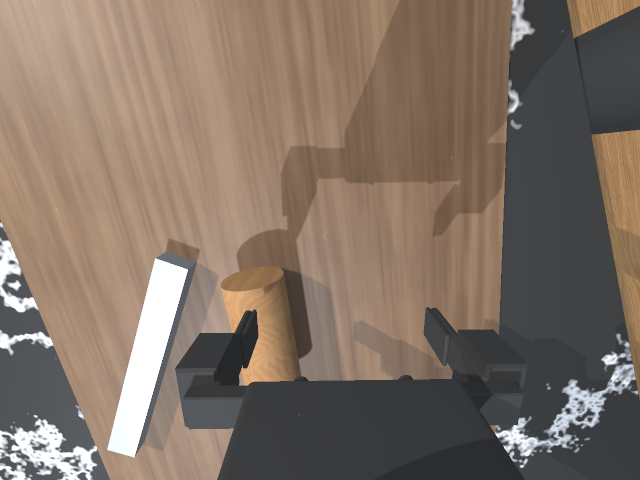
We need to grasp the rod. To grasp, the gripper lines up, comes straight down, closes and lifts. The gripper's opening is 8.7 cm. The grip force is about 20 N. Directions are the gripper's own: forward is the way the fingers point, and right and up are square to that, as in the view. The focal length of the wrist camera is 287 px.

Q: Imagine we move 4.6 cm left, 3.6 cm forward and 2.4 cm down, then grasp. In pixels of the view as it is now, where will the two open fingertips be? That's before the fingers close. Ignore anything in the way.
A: (202, 326) and (333, 325)

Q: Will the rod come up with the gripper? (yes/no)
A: yes
